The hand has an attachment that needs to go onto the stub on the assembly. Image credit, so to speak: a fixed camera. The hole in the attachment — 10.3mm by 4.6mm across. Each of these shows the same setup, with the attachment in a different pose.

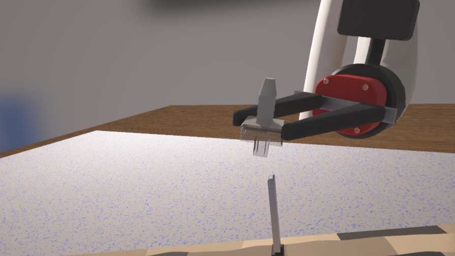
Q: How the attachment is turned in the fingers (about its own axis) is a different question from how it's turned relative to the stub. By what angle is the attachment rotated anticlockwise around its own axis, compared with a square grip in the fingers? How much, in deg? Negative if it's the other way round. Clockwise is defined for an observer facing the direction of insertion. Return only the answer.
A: 27.9
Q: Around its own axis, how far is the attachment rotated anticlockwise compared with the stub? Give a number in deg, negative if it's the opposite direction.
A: -0.9
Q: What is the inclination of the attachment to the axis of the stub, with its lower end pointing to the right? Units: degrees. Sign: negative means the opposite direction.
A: -11.8
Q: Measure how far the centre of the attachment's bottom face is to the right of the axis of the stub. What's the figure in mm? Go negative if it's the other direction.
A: -5.0
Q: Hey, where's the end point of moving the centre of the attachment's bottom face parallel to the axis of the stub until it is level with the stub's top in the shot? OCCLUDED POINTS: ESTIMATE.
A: (262, 177)

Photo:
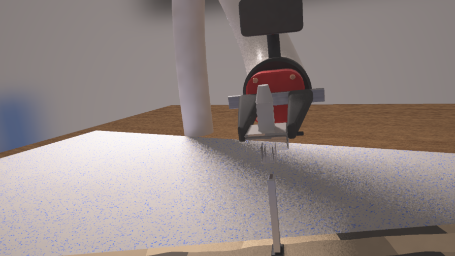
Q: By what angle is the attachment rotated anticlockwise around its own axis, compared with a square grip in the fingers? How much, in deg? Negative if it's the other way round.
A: 0.0
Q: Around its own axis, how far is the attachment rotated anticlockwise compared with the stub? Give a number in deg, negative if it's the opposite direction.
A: 0.0
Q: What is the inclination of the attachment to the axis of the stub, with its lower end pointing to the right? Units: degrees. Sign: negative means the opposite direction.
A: 0.0
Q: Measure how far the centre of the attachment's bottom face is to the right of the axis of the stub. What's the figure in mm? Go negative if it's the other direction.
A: 0.0
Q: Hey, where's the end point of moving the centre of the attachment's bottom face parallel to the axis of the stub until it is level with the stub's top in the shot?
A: (271, 176)

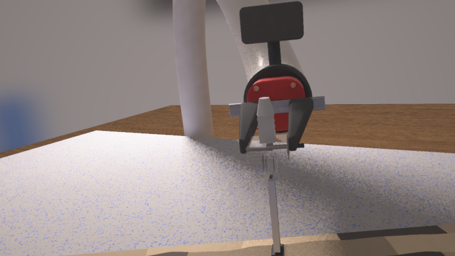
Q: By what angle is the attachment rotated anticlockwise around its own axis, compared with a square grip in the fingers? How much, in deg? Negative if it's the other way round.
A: 0.0
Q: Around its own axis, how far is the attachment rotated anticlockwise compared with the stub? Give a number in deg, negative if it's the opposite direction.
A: 0.0
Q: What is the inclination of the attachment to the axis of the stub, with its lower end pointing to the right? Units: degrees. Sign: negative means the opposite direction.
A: 0.0
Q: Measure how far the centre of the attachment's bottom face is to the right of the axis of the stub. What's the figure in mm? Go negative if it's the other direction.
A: 0.0
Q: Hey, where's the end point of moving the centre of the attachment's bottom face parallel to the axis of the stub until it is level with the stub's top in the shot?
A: (271, 176)
